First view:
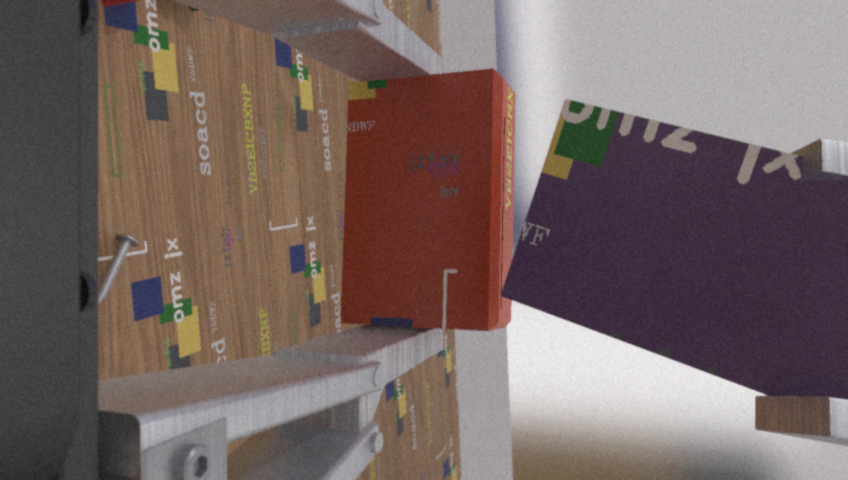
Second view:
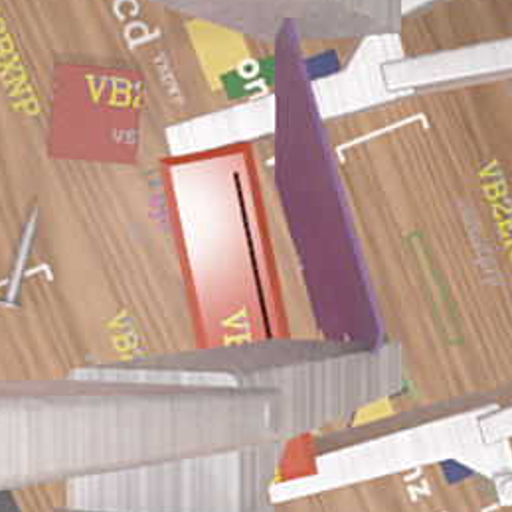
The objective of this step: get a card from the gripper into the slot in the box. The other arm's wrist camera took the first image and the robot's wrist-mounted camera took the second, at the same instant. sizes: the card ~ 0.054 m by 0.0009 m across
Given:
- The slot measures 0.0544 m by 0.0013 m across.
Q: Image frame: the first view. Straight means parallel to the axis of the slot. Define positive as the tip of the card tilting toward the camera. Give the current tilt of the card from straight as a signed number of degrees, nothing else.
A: -2
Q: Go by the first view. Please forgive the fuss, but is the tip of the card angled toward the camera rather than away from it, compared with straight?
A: No
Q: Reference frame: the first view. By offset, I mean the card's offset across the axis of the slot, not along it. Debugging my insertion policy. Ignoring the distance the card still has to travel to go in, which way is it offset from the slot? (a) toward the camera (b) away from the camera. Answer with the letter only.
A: a
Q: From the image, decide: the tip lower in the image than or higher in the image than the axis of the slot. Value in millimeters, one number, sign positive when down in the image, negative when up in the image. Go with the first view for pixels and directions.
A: -3
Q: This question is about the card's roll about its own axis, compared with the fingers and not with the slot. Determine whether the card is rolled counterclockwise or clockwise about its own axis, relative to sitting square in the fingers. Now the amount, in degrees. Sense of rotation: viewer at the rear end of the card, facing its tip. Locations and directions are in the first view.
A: 15° counterclockwise
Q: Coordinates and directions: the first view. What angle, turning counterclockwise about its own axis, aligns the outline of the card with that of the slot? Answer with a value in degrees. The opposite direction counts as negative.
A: -3
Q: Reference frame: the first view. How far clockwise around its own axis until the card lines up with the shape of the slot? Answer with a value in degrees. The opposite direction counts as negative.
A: 3
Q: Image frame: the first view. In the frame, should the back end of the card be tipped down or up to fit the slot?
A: up
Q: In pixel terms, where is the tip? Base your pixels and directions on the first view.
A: [532, 198]
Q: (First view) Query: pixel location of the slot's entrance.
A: [502, 212]
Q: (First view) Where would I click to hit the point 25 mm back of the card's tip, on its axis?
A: [627, 228]
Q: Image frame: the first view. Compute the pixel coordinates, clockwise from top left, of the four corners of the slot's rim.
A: [503, 120], [504, 121], [501, 305], [500, 305]
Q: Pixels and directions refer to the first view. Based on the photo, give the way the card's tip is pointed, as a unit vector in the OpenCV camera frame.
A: [-0.88, -0.31, 0.36]
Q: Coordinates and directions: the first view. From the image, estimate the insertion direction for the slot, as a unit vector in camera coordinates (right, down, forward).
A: [-0.93, 0.00, 0.36]
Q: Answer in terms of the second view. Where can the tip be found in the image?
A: [312, 302]
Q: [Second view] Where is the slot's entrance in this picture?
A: [261, 298]
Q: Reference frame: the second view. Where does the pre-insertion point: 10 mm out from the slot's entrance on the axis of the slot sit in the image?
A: [264, 301]
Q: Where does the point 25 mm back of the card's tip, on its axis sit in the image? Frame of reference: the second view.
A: [315, 269]
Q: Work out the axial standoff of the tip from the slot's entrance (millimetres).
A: 10
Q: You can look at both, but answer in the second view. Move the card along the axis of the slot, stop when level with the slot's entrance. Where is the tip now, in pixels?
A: [307, 299]
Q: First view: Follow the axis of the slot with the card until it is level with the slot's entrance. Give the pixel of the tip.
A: [494, 199]
